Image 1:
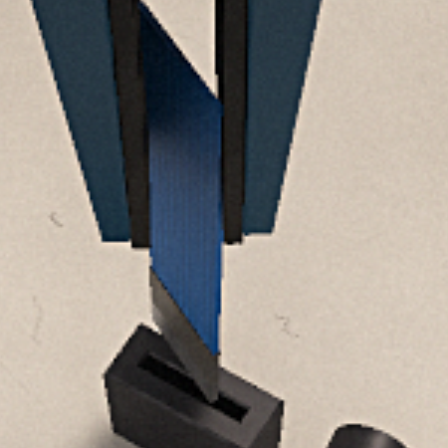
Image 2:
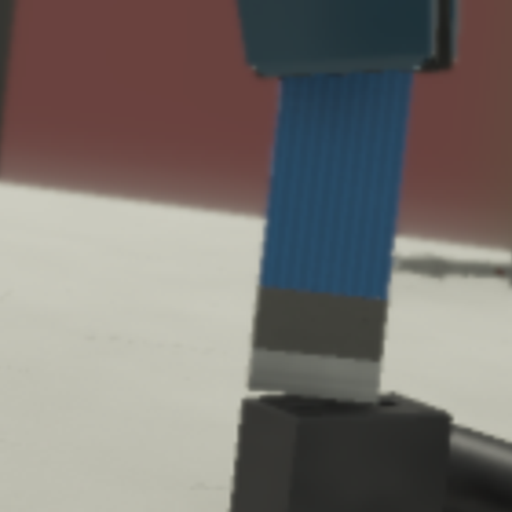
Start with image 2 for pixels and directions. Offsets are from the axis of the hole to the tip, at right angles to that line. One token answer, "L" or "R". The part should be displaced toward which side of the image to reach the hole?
R
